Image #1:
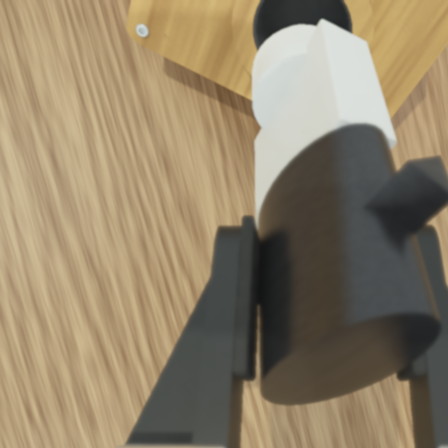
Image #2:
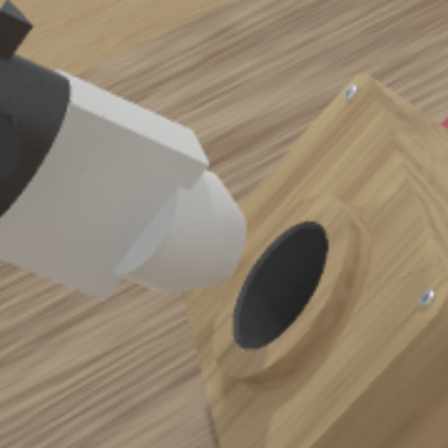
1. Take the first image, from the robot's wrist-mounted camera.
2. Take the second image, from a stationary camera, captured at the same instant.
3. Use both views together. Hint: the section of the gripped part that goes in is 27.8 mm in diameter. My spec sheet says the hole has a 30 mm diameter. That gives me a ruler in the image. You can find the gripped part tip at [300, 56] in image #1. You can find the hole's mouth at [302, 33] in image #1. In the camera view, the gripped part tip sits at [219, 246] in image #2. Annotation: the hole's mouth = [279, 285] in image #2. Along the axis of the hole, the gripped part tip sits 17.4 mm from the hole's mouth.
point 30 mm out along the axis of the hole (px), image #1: [296, 75]
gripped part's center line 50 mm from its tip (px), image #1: [315, 180]
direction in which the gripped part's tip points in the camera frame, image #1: [-0.07, -0.80, 0.59]
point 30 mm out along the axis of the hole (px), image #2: [173, 218]
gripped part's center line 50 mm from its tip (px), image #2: [32, 166]
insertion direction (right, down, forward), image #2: [0.75, 0.44, 0.49]
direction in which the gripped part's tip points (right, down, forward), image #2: [0.76, 0.28, 0.59]
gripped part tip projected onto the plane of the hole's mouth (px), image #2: [280, 285]
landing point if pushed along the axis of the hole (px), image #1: [303, 33]
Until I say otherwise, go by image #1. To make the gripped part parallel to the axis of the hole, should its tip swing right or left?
right
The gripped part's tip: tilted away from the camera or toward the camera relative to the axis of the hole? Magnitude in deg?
toward, 7.3°
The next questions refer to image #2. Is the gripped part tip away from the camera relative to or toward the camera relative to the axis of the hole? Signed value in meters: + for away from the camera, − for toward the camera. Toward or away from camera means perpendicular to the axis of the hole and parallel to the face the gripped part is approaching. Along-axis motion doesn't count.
-0.0003
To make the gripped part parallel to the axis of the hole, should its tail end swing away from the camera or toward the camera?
away
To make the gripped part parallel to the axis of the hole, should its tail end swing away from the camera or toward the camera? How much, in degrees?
away, 8.0°
